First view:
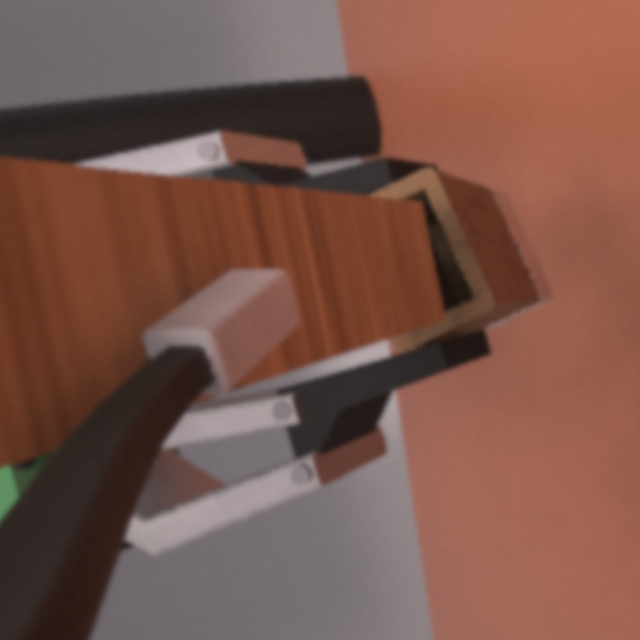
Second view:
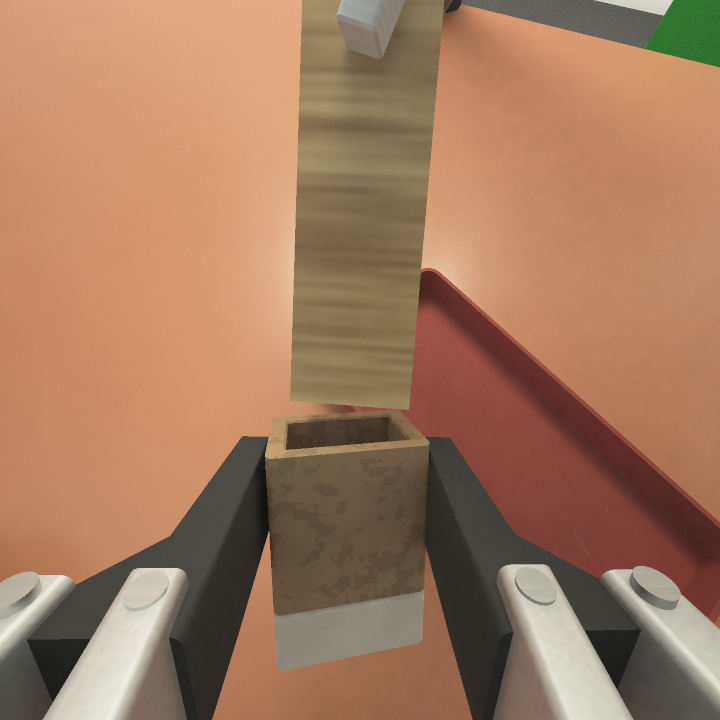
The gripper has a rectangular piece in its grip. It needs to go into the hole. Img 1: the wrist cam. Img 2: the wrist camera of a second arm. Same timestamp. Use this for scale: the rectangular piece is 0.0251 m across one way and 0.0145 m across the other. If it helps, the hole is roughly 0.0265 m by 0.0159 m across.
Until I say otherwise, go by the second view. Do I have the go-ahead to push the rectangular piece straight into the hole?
No. Tilt the rectangular piece's back end 4° left, pivoting on its tip. Twist it 15° counterclockwise, as seen from its back end. Move the rectangular piece 2 mm left. Then slide it straight in.

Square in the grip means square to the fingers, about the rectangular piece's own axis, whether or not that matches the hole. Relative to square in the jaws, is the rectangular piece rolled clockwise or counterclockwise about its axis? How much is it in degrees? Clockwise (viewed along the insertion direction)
10° counterclockwise
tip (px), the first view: [399, 267]
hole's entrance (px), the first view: [415, 259]
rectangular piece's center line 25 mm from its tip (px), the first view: [337, 274]
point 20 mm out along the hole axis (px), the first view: [369, 257]
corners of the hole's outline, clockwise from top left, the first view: [358, 219], [423, 188], [473, 298], [408, 329]
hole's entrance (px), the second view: [343, 429]
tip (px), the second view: [351, 396]
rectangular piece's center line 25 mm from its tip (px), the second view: [358, 286]
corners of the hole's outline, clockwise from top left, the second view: [287, 421], [388, 414], [408, 438], [285, 449]
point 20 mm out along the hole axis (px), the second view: [343, 345]
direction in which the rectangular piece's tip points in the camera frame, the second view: [-0.06, 0.99, 0.15]
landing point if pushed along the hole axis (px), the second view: [352, 430]
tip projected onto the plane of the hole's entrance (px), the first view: [416, 267]
